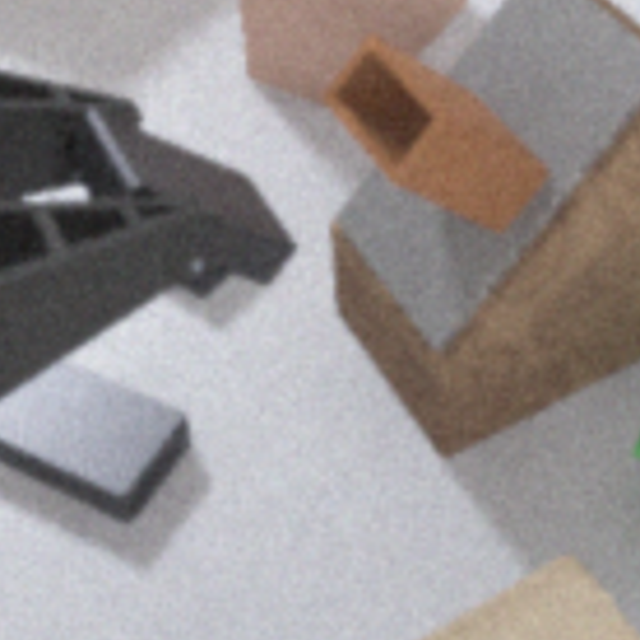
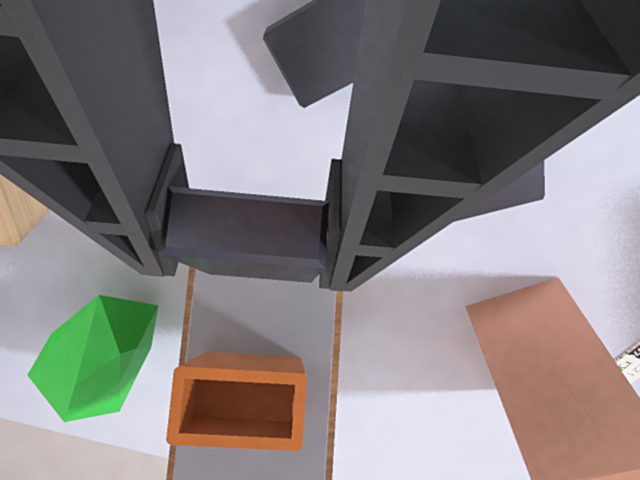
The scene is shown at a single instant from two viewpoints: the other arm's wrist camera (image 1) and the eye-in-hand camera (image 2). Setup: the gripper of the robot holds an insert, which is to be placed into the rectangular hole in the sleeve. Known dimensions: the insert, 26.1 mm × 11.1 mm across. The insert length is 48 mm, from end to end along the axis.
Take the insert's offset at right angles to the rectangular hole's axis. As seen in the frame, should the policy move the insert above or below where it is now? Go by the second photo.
Below
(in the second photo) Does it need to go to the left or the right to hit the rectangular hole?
left
